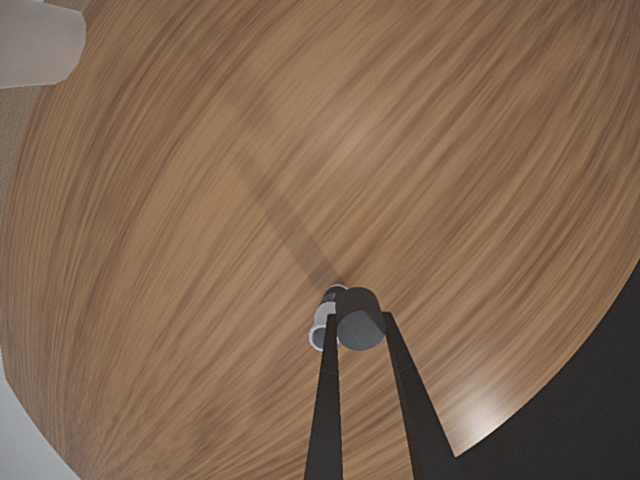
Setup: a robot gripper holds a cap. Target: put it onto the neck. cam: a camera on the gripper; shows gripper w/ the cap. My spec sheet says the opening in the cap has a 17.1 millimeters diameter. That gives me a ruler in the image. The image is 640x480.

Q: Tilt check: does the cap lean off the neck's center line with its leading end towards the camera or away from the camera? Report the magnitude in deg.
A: towards, 8 deg
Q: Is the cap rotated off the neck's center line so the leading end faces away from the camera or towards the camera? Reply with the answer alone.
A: towards
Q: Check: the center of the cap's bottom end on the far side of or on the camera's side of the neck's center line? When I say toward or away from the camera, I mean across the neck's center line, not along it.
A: camera's side
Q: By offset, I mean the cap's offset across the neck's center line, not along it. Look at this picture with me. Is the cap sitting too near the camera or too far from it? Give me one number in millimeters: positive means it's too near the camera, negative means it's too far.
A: +22.9 mm
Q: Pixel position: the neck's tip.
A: (323, 338)
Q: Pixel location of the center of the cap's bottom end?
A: (356, 305)
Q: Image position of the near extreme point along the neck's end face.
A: (327, 325)
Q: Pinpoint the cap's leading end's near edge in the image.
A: (362, 286)
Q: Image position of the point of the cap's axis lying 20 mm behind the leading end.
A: (361, 330)
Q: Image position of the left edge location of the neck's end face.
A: (309, 334)
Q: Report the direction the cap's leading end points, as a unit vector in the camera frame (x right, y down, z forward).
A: [0.01, -0.29, 0.96]
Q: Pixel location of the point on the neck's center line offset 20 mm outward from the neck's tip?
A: (316, 358)
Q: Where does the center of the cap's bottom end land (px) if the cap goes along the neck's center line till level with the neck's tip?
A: (357, 303)
